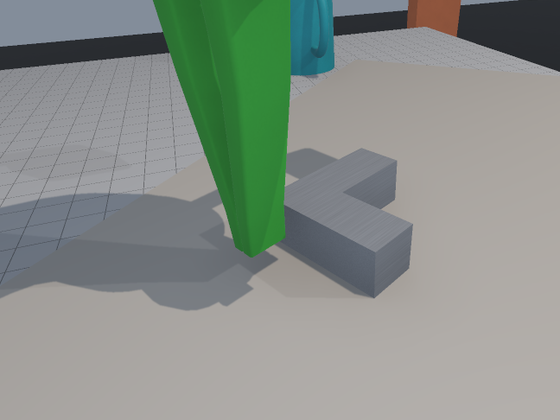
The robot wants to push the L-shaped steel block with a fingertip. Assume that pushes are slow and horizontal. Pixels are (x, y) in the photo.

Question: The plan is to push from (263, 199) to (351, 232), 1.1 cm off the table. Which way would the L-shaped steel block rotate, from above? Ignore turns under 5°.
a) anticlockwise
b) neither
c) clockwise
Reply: a

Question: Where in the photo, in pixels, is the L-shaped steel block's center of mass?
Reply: (343, 212)

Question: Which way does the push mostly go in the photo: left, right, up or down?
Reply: right
